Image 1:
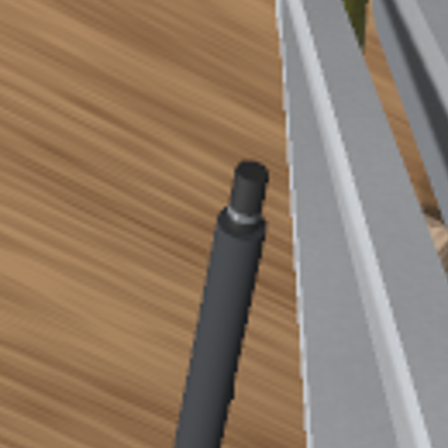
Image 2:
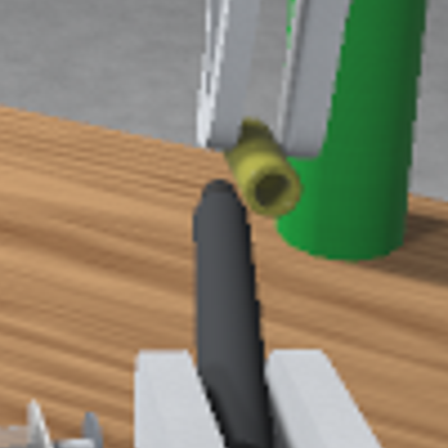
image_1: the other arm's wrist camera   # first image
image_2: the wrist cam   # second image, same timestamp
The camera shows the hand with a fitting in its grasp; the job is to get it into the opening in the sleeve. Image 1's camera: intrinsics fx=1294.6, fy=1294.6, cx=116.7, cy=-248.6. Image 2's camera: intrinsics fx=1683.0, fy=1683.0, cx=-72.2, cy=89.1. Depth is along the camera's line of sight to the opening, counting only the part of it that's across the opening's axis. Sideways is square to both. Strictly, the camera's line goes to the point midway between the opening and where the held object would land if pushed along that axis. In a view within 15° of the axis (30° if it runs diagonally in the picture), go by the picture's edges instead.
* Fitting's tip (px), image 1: [252, 170]
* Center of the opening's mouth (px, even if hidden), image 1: [331, 65]
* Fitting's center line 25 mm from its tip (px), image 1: [225, 307]
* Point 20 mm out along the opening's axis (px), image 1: [323, 183]
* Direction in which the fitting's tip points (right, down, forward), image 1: [0.12, -0.92, -0.37]
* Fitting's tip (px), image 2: [219, 195]
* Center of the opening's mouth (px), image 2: [273, 191]
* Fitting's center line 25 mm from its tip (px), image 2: [224, 261]
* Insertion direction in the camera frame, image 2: [0.02, -0.27, 0.96]
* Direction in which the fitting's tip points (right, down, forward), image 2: [0.14, -0.26, 0.95]
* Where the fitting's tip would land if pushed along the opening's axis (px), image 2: [204, 161]
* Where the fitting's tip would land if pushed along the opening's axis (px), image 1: [256, 79]

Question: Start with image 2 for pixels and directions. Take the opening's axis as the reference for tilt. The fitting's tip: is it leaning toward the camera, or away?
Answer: away

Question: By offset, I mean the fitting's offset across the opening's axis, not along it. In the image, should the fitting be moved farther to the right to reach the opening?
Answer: Yes

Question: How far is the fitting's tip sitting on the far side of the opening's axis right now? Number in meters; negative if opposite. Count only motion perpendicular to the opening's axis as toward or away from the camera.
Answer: -0.0087

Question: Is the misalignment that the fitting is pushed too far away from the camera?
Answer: No
